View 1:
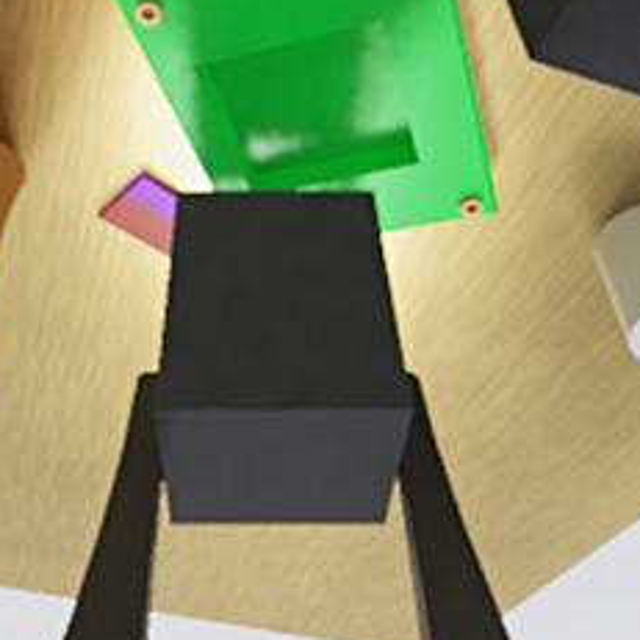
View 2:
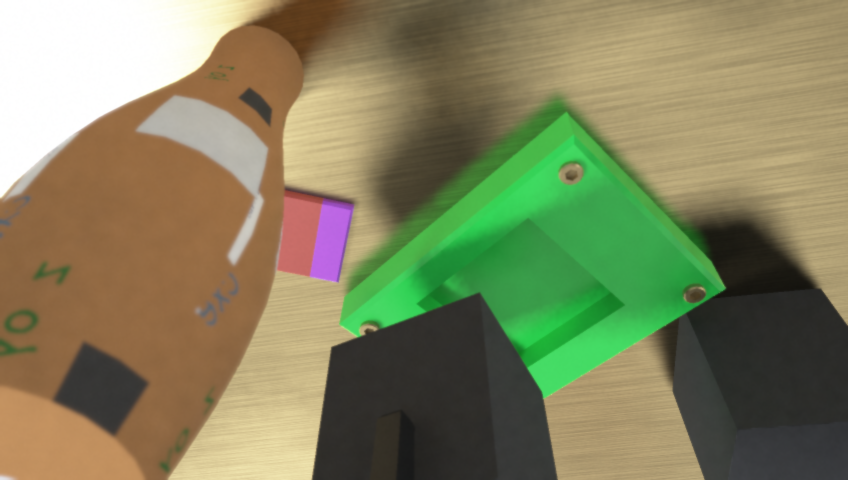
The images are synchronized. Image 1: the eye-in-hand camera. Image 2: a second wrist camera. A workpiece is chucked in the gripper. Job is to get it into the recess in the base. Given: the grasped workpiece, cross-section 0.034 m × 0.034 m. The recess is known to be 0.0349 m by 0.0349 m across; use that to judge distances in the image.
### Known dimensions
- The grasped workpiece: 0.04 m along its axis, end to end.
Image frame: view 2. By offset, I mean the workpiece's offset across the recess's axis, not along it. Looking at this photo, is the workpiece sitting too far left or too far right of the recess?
It's sitting too far left.
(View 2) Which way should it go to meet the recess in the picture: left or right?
Right
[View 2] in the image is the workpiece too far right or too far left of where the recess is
too far left
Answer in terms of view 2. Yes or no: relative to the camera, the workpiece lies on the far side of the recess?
Yes
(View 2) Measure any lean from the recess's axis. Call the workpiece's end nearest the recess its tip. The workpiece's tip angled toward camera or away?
toward
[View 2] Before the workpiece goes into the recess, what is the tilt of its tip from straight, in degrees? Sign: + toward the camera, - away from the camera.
+3°
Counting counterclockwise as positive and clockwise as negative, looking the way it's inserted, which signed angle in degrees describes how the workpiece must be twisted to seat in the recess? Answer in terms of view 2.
19°
